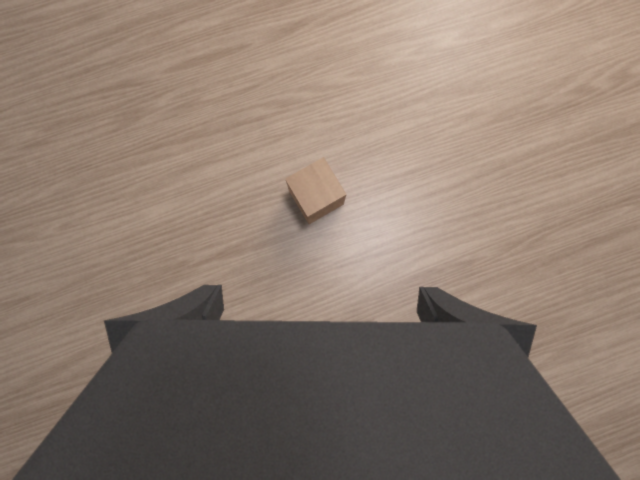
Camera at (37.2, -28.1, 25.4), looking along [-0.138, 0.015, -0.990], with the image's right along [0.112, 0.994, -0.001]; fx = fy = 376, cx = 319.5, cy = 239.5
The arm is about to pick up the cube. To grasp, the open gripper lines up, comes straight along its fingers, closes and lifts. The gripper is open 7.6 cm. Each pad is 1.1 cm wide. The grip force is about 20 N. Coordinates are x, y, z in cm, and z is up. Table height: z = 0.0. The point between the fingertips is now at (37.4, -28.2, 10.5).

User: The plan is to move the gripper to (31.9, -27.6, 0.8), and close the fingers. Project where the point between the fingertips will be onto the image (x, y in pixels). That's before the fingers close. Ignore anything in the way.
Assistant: (320, 211)

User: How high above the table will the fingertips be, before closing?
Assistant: 0.8 cm

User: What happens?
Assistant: It slips out as the fingers close.
